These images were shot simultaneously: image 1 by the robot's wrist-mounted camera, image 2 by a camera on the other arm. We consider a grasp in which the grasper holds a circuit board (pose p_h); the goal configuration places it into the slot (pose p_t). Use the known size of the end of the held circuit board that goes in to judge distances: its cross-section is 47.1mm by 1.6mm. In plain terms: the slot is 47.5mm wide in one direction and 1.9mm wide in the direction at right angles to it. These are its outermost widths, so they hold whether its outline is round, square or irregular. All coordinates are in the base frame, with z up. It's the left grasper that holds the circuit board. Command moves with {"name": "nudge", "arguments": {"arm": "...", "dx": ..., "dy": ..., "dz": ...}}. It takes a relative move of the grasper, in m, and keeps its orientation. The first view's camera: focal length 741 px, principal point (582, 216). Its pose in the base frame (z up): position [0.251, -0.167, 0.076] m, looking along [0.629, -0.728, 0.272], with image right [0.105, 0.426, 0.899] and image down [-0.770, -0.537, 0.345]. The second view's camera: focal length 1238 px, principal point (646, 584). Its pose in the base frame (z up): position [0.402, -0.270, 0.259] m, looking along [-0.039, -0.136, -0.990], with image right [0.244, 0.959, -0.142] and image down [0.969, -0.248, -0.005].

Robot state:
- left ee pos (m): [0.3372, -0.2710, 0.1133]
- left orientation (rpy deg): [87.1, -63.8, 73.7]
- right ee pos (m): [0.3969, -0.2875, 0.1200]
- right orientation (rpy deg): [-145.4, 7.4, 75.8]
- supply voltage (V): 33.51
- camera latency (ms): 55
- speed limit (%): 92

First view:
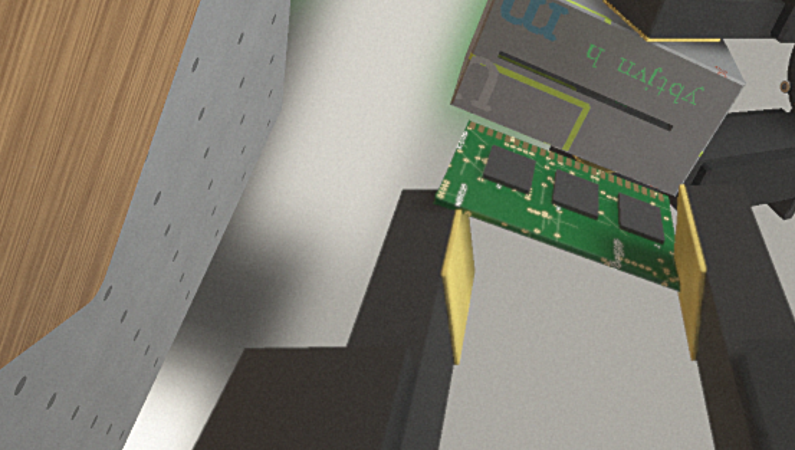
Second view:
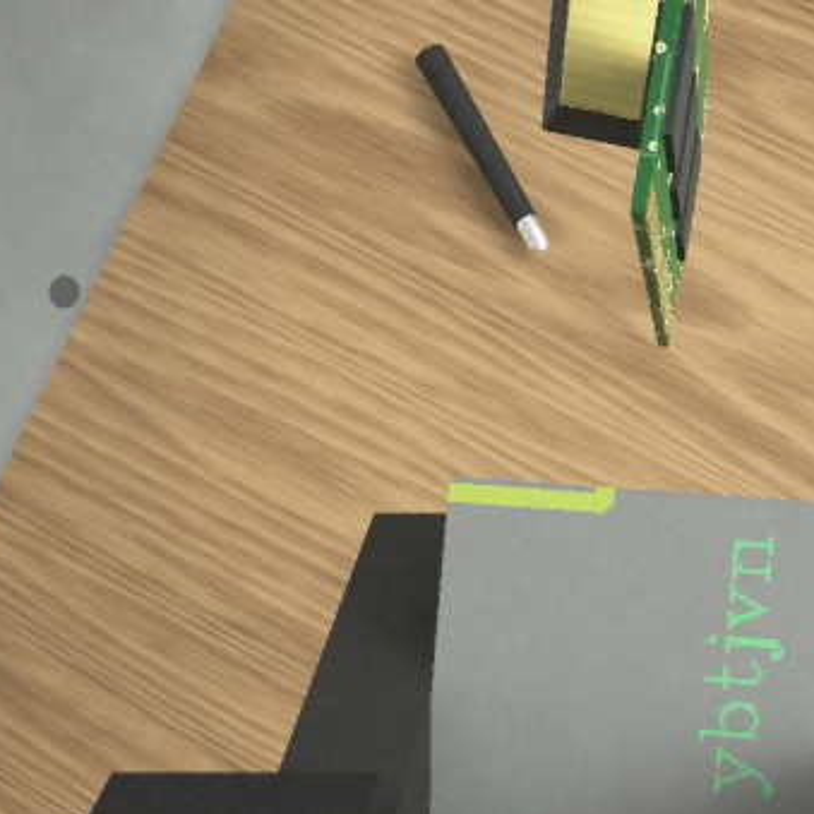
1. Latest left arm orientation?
[87.1, -63.8, 73.7]

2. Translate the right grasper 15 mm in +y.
{"name": "nudge", "arguments": {"arm": "right", "dx": 0.0000, "dy": 0.0150, "dz": 0.0000}}
